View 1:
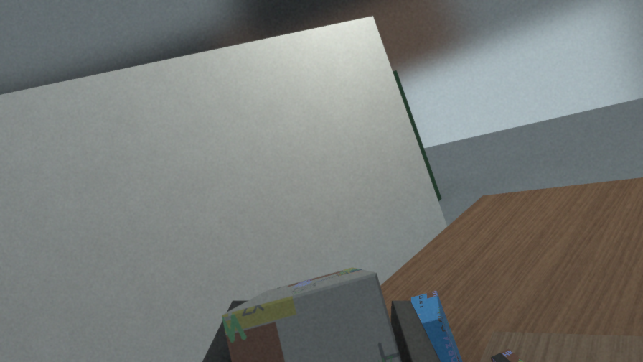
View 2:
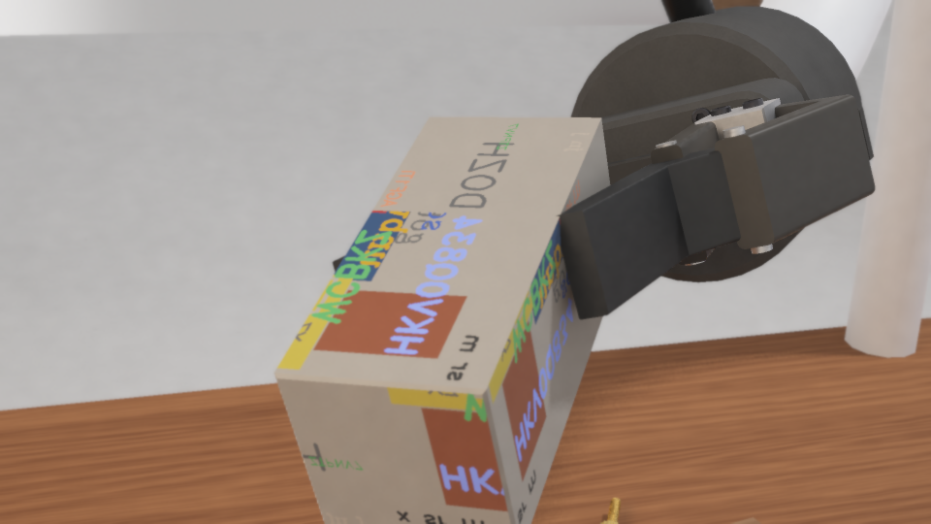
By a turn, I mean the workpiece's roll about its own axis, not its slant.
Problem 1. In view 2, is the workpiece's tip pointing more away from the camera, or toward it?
Toward

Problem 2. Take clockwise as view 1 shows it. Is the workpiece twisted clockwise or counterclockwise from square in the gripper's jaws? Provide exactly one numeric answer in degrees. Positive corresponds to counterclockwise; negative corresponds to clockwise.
15

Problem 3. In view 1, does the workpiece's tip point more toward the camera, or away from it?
Away

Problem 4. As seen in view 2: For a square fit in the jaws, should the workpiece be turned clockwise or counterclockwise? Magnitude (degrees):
15° counterclockwise

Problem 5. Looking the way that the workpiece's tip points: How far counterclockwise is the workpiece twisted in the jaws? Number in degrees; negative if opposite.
15

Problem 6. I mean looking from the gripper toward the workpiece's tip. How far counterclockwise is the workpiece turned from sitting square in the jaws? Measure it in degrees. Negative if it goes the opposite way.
15
